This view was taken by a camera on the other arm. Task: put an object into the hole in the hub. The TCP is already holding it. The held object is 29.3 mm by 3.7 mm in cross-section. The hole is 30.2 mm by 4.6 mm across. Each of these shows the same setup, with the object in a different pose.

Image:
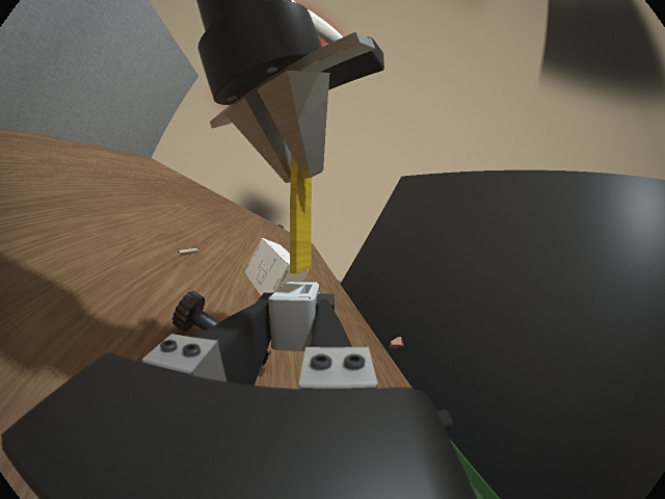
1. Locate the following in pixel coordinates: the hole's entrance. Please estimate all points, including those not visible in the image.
(306, 288)

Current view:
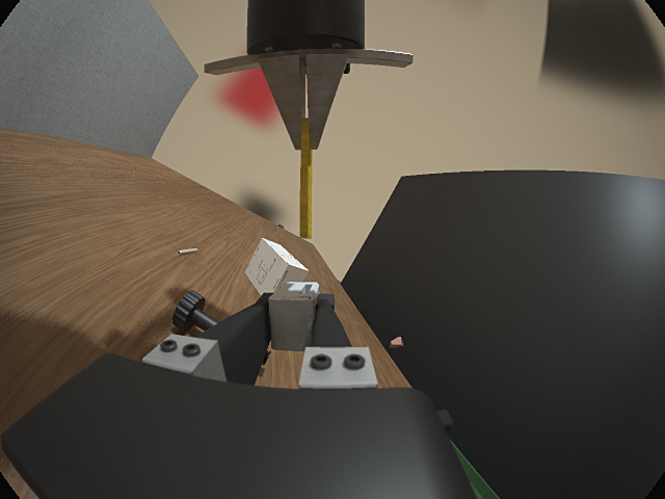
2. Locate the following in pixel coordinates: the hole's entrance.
(306, 288)

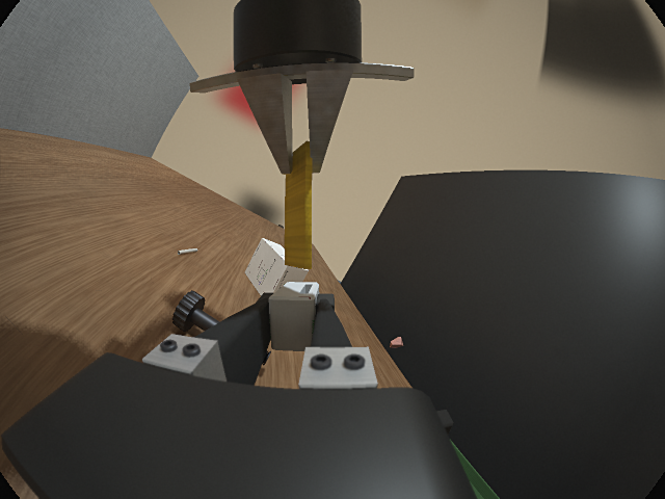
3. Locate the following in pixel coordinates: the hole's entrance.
(306, 288)

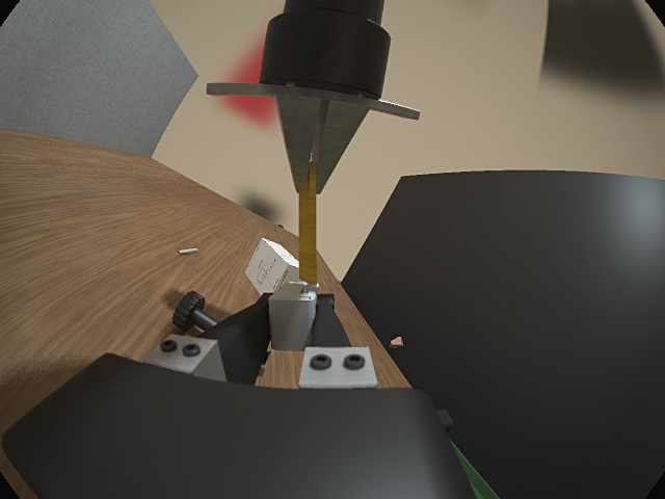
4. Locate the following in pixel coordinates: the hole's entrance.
(306, 288)

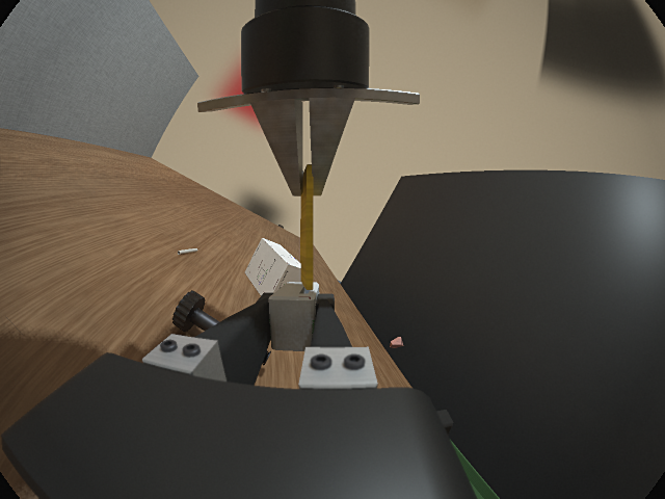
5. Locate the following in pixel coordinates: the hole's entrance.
(306, 288)

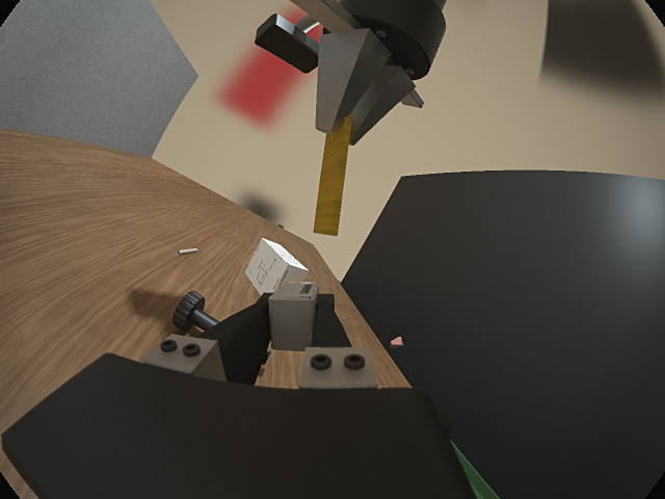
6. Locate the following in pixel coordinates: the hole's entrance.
(306, 288)

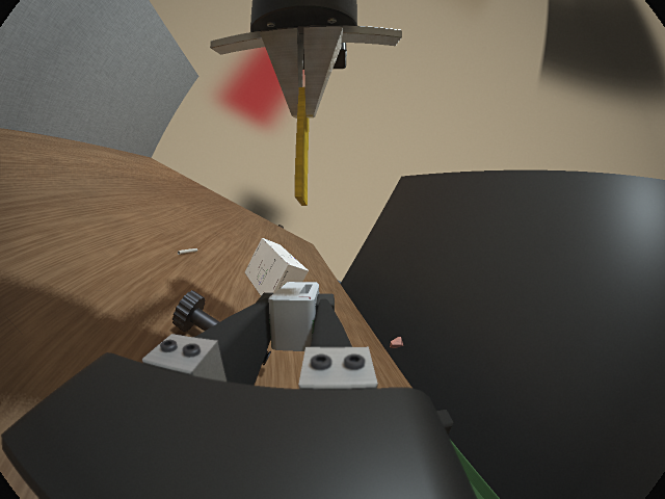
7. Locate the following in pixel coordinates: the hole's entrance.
(306, 288)

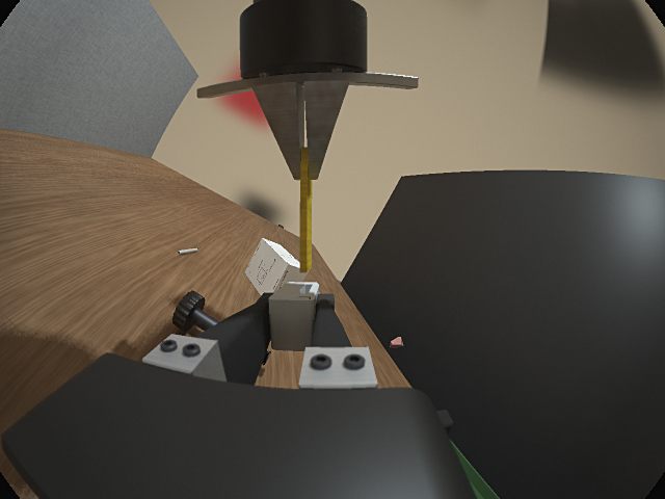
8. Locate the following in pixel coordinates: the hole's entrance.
(306, 288)
